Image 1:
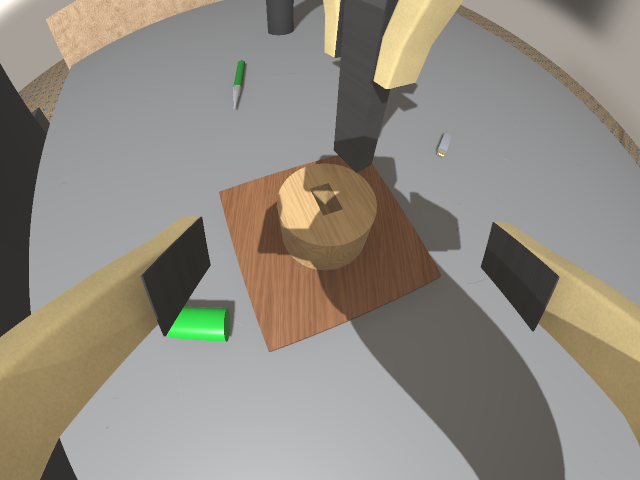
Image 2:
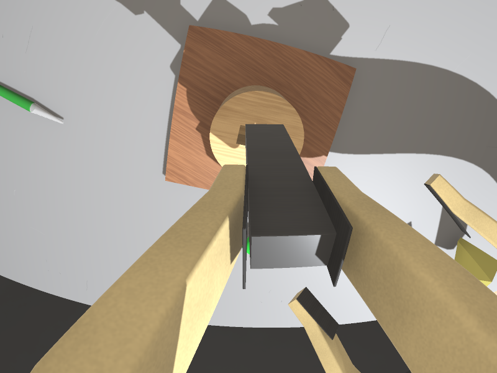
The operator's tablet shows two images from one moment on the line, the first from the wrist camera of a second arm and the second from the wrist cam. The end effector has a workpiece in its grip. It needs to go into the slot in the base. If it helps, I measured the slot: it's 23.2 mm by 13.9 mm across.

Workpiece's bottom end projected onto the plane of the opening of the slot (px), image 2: (260,119)

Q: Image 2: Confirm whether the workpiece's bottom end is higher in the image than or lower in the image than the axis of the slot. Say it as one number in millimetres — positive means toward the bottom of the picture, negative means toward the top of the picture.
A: -13.0

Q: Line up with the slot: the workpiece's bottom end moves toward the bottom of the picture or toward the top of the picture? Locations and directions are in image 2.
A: Down
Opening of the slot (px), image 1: (326,198)
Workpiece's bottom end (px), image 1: (352,157)
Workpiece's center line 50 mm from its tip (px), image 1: (364,84)
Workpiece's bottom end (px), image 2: (264,133)
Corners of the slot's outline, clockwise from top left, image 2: (240,124), (273,132), (268,150), (236,143)
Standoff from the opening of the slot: 35.4 mm

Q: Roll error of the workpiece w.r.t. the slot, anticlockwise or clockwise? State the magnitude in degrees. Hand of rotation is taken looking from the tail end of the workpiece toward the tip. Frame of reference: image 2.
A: Anticlockwise, 13 degrees

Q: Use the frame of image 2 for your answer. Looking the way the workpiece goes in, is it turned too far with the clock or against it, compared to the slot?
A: Against it

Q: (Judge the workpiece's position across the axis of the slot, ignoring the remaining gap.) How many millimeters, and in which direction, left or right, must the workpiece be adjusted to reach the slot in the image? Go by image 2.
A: 4.2 mm, left

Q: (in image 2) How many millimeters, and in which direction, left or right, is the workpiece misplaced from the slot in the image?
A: 4.2 mm, right
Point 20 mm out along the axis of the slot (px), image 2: (255,147)
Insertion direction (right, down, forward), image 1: [-0.04, 0.45, 0.89]
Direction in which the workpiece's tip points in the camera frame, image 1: [-0.02, 0.42, 0.91]
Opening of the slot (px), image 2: (254,137)

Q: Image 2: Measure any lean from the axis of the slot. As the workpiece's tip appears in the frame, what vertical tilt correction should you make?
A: Tip tilted down

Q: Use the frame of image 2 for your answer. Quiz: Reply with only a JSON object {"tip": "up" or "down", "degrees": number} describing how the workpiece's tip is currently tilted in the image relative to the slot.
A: {"tip": "up", "degrees": 2}
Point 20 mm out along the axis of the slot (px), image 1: (327,179)

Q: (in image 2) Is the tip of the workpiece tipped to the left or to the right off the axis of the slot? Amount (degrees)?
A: Left, 1 degree
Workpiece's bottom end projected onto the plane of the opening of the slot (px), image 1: (345,193)
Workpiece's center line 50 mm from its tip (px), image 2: (274,176)
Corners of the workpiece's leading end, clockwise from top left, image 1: (333,150), (348,142), (371,164), (356,173)
